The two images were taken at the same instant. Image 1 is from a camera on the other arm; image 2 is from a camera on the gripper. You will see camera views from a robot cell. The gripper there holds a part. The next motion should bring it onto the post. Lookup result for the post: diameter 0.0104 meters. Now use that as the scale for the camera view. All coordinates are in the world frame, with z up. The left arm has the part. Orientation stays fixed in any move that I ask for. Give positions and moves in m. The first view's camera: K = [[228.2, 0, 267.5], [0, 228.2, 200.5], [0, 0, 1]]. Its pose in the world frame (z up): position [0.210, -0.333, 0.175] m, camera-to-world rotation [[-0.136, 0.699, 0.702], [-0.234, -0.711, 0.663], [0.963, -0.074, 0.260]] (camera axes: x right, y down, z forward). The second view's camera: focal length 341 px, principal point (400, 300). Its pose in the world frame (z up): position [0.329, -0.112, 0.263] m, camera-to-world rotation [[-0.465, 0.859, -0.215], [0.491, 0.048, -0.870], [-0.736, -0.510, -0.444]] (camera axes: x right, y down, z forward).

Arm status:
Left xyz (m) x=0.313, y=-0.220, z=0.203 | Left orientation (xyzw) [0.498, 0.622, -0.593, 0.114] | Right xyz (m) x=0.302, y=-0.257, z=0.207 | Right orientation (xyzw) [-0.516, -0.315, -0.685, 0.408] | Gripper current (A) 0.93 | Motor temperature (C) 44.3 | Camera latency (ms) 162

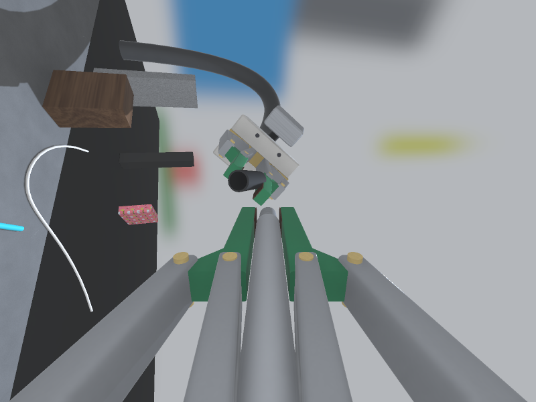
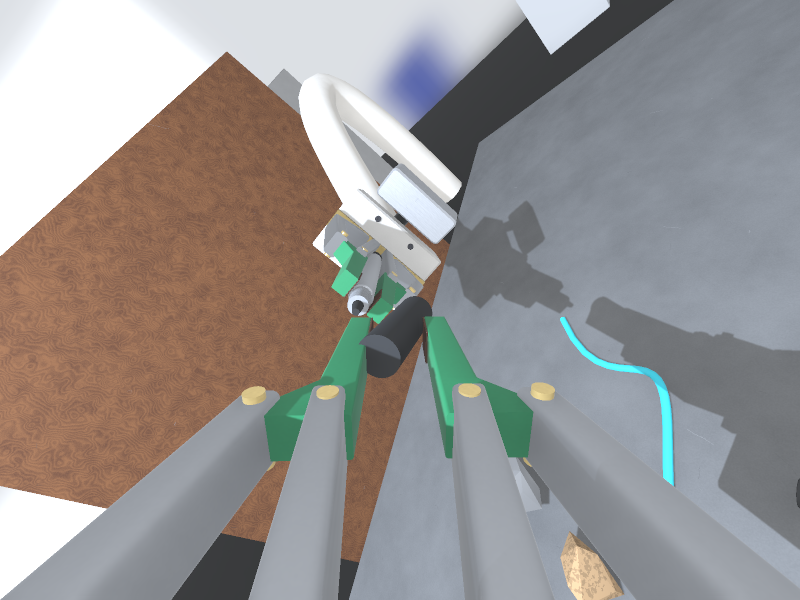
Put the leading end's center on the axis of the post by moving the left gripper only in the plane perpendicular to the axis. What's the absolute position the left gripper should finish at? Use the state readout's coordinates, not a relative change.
x=0.325, y=-0.232, z=0.221
